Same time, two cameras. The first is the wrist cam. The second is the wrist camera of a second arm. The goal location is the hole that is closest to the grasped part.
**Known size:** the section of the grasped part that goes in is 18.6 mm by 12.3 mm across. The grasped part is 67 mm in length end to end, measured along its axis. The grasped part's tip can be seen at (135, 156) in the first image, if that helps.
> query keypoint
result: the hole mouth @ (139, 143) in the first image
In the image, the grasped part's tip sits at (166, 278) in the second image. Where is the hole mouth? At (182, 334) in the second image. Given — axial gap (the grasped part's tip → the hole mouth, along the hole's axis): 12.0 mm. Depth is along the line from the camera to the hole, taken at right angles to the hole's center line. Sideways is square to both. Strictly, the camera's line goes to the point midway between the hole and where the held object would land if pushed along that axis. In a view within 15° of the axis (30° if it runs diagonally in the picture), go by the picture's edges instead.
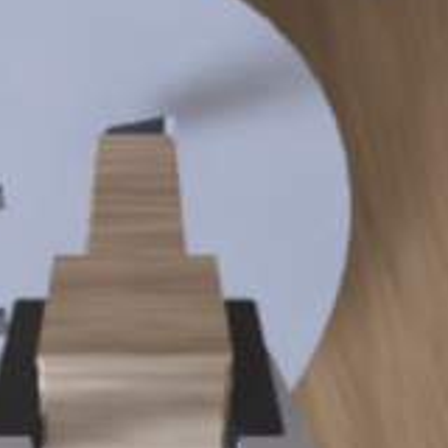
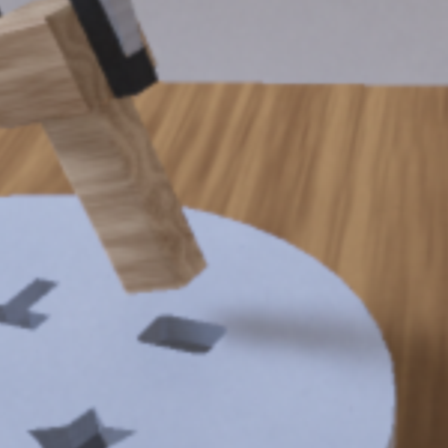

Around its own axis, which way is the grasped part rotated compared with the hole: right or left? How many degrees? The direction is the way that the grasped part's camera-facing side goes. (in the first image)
right, 2°
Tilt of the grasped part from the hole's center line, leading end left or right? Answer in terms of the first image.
right
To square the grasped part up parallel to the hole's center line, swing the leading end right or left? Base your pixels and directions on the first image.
left
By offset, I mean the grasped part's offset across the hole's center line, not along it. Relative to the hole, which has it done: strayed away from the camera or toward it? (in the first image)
toward
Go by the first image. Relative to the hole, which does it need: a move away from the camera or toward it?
away
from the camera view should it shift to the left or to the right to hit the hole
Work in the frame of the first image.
to the right
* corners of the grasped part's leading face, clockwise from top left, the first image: (94, 133), (175, 133), (174, 179), (95, 179)
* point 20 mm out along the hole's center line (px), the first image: (167, 189)
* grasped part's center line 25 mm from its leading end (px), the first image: (135, 229)
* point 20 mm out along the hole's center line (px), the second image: (171, 263)
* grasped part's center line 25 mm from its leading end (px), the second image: (122, 185)
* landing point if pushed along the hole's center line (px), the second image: (173, 320)
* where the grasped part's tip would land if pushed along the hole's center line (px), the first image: (120, 131)
